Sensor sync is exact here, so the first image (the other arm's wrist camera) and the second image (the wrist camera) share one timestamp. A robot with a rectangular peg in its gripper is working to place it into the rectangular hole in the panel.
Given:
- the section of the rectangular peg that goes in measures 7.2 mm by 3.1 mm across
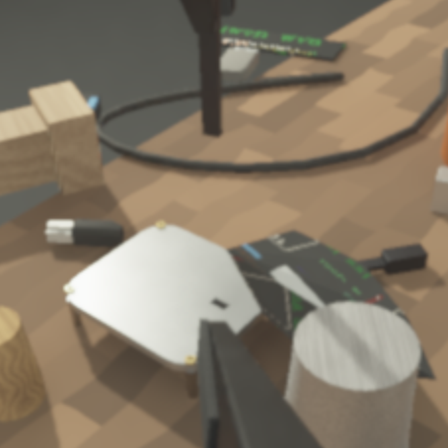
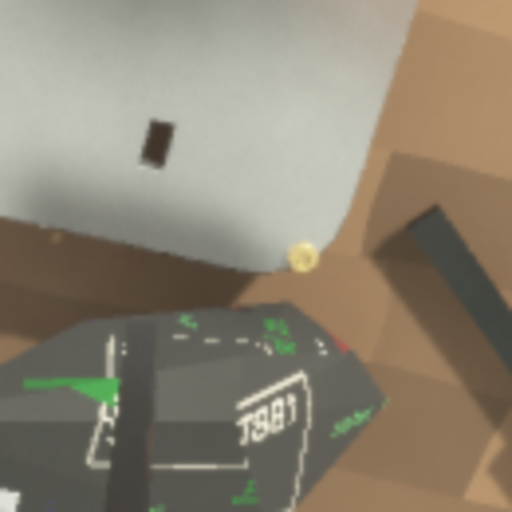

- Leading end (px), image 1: (212,134)
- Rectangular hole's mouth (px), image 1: (219,303)
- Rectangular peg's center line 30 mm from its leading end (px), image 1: (210,59)
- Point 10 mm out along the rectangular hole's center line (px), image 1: (219,287)
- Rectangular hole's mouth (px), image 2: (157,145)
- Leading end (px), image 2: (142,351)
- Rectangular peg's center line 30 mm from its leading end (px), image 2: (129,497)
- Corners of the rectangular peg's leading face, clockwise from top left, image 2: (127,320), (156,320), (157,382), (128,382)
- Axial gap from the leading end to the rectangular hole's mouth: 87.2 mm
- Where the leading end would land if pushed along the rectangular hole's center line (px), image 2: (158,141)
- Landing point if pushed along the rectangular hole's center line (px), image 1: (218,303)
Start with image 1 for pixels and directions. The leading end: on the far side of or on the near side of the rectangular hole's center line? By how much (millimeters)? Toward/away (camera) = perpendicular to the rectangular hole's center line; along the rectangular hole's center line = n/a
Far side, 0.5 mm
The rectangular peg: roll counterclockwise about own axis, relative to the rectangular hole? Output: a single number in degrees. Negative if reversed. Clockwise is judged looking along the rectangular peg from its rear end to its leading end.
14
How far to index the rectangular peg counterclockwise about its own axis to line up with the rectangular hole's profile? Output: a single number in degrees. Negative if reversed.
-14
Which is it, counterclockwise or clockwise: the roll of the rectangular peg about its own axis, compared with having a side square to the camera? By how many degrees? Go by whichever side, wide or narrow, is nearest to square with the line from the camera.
Can't tell exactly from this view: somewhere between 57 deg clockwise and 13 deg clockwise. A closer look or another angle would help.
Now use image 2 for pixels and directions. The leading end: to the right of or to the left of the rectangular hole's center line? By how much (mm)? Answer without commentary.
Right, 0.2 mm
